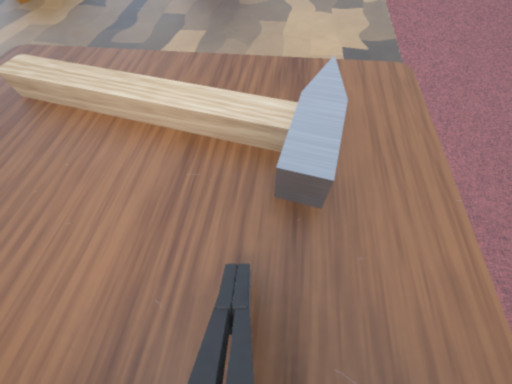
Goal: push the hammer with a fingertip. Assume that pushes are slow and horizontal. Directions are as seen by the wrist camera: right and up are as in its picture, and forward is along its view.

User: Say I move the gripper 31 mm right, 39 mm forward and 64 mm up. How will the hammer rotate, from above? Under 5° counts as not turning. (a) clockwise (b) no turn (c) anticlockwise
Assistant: c

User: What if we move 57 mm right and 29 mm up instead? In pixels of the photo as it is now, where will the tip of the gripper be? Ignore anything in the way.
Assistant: (372, 208)

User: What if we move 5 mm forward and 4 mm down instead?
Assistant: (239, 280)

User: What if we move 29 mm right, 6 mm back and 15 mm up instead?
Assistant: (308, 244)

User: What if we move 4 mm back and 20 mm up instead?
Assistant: (237, 229)

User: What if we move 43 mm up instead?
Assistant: (238, 173)
